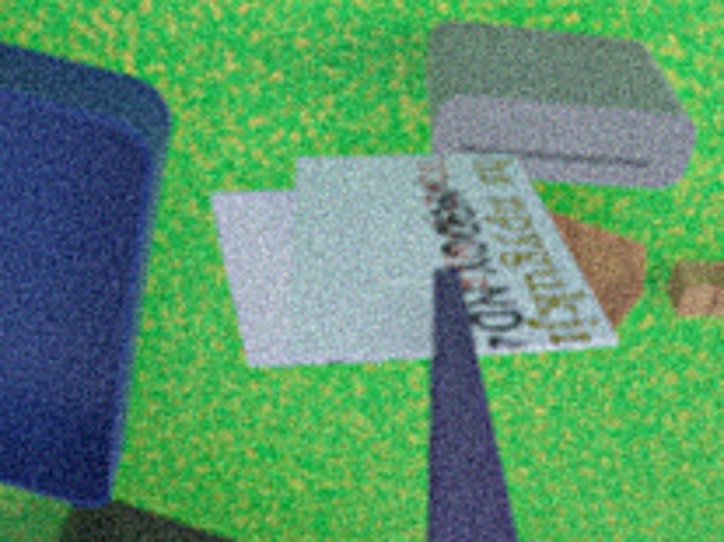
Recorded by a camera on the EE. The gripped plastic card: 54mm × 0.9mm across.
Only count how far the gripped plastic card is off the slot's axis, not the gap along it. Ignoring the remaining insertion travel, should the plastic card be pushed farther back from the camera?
Yes.
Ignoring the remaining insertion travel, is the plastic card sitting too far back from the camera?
No.
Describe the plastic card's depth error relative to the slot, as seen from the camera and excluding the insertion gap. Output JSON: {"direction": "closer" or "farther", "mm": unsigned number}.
{"direction": "closer", "mm": 20}
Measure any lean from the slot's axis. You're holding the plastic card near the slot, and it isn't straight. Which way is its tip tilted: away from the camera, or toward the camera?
away
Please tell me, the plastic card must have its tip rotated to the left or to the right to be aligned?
To the right.
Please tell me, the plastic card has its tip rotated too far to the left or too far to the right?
Too far to the left.
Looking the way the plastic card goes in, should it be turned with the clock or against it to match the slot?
With it
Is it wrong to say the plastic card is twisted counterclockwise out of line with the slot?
No
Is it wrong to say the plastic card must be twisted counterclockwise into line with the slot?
Yes
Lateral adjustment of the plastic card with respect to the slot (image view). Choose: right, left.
Right
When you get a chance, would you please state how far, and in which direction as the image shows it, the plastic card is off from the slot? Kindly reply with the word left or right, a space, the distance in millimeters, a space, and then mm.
left 39 mm
